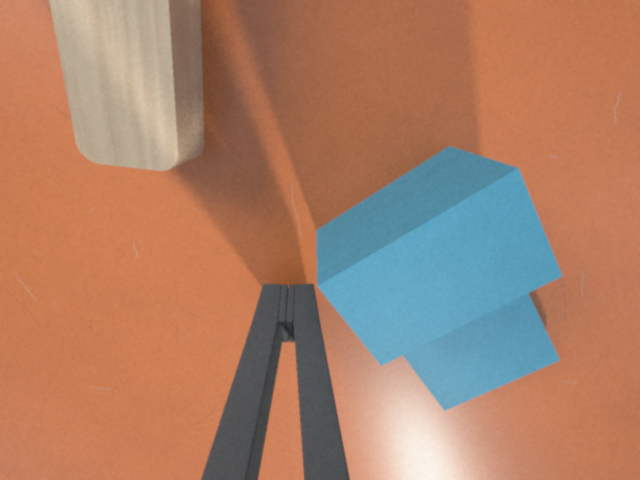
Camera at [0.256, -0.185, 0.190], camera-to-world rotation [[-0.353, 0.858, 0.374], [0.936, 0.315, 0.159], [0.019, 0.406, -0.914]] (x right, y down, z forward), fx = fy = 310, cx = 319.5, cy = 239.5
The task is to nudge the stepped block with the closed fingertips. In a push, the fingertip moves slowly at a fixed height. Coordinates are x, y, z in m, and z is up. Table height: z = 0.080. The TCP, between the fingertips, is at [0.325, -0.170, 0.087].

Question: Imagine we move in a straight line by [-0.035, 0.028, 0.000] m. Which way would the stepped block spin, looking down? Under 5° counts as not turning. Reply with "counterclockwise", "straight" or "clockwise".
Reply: clockwise
